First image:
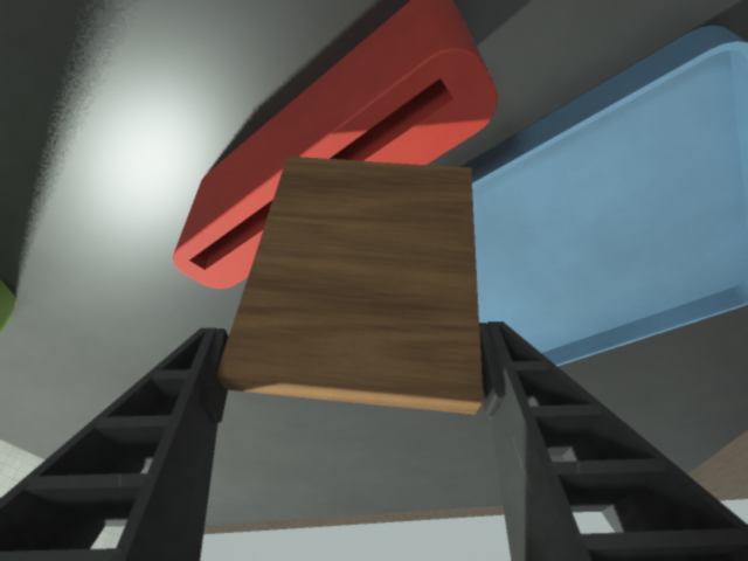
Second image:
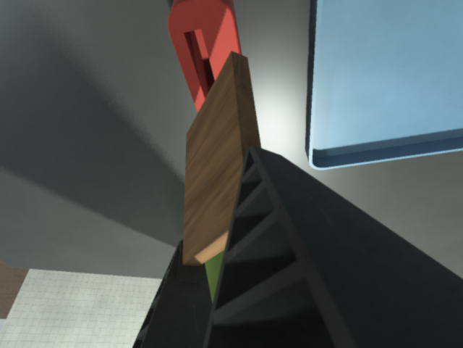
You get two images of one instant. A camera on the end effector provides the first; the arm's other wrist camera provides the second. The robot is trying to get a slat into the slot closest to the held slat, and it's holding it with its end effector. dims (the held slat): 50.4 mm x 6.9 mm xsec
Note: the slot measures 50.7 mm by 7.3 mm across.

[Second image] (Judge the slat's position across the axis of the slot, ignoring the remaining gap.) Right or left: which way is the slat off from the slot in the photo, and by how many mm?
Right, 2 mm

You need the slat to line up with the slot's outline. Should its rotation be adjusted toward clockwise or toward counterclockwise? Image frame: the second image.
It should be adjusted toward counterclockwise.

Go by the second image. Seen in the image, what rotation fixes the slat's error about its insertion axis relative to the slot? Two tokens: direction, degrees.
anticlockwise 38

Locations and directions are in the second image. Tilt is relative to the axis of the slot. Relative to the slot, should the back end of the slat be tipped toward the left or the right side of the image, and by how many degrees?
Toward the left side, 3 degrees

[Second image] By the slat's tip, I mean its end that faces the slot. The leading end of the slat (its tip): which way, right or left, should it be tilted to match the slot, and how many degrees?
Right, 3°

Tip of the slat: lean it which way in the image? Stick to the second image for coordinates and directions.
Right

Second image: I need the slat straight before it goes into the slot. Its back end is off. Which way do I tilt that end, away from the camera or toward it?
Toward the camera.

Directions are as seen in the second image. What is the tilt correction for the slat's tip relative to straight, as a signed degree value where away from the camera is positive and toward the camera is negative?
+9°
